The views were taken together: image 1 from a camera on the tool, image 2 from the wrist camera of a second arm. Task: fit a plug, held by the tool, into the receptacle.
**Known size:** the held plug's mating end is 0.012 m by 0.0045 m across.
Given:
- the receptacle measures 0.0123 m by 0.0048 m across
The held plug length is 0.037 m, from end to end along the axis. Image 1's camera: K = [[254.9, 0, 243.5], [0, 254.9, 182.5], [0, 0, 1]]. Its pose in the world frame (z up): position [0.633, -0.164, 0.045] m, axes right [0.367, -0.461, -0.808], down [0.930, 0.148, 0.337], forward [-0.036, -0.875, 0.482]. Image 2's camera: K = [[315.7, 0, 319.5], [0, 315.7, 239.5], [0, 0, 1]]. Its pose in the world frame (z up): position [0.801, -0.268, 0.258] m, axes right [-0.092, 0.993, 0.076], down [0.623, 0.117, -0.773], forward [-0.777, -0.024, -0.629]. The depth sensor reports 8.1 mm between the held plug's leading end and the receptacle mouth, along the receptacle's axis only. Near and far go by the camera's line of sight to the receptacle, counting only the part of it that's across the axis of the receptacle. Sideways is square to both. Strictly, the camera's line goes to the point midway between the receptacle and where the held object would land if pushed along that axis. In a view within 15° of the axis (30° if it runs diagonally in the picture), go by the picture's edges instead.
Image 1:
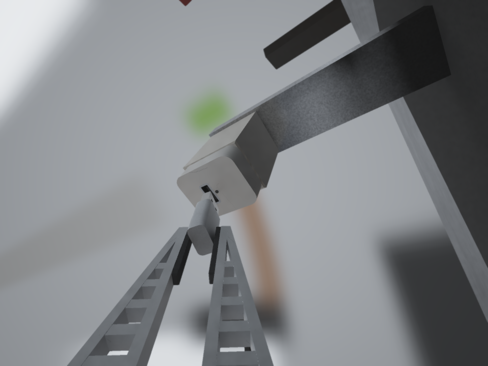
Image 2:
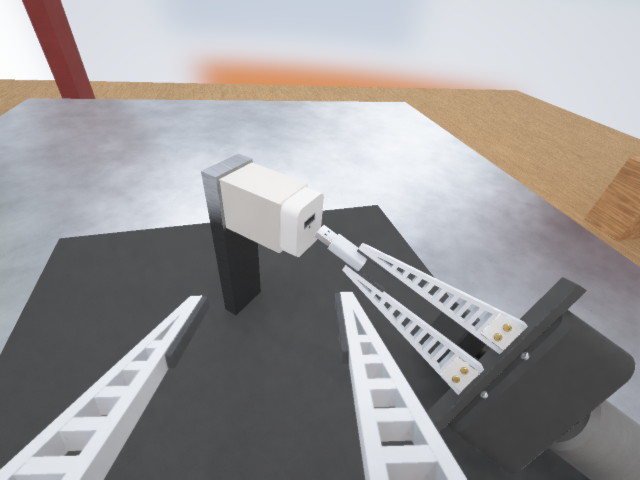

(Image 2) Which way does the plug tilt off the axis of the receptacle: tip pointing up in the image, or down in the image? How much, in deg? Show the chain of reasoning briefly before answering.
Tip at x=318, y=230
30 mm back along its center line: x=354, y=257
If it were straight, that would be at x=358, y=247
The difference has a component of 10.8 px down in the image
At about 1.53 px/mm, that's 10.8 / 1.53 = 7.1 mm
Its back end leans asin(7.1 / 30) = 14° that way, so its tip points up in the image
Answer: up, 14°

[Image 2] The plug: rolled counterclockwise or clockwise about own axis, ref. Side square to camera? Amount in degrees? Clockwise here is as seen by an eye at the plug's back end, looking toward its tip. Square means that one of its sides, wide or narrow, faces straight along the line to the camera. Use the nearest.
counterclockwise, 33°

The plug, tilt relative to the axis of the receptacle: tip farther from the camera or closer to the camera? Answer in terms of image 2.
closer

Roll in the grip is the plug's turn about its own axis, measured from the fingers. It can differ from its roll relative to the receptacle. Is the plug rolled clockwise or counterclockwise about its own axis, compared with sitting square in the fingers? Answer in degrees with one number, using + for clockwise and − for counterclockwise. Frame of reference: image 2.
-19

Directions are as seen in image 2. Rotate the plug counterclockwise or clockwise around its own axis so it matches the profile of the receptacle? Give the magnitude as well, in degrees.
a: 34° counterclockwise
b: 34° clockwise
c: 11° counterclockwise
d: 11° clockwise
c
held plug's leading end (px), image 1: x=211, y=202
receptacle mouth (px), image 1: x=210, y=194
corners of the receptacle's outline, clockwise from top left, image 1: x=200, y=187, x=206, y=184, x=219, y=201, x=213, y=203
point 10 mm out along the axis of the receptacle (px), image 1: x=203, y=205
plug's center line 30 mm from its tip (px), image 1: x=203, y=231
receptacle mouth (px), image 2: x=309, y=220
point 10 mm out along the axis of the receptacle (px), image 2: x=322, y=226
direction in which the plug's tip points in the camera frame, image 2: [-0.80, -0.60, 0.08]
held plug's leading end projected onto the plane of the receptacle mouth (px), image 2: x=308, y=226
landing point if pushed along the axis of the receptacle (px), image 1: x=216, y=193
